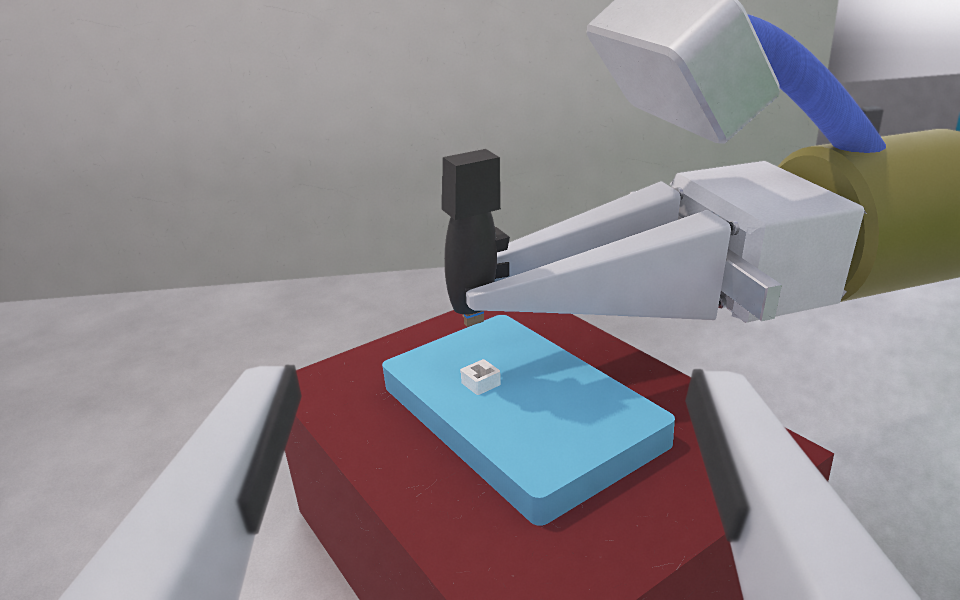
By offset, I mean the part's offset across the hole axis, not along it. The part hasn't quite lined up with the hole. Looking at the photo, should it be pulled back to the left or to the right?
It should be pulled back to the right.

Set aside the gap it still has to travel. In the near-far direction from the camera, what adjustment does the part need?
Move it nearer the camera.

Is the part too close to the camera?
No.

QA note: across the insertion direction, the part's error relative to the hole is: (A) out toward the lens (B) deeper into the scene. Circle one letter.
B

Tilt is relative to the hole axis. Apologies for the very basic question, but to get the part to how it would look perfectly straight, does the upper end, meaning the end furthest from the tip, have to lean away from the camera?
Yes

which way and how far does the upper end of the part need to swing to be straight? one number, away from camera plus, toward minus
+5°

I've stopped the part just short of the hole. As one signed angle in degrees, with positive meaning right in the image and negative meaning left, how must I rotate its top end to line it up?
-4°

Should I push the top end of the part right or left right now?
Left
